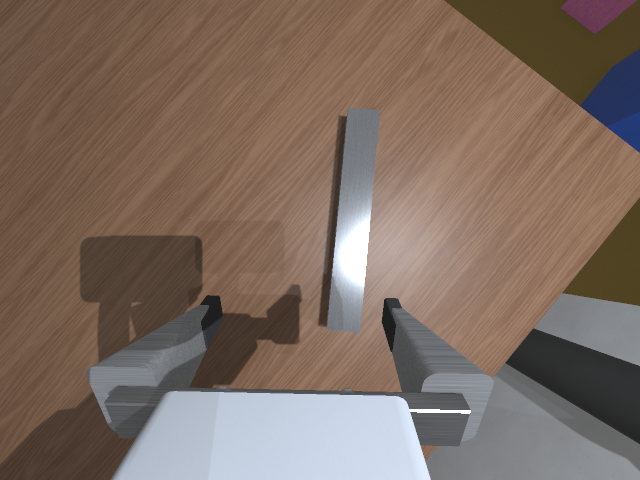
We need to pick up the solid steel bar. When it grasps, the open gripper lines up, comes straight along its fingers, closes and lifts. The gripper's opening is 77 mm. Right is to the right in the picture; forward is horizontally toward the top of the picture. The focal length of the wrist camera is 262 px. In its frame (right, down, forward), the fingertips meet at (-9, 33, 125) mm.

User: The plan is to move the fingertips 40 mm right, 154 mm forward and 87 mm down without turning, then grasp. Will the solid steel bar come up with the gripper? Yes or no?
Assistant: No

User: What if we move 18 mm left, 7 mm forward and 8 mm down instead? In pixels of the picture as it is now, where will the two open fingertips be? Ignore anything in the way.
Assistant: (192, 290) and (342, 293)

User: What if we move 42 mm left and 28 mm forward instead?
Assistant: (138, 248) and (295, 251)

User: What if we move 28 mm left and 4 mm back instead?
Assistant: (163, 316) and (323, 319)

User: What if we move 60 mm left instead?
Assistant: (99, 307) and (258, 310)
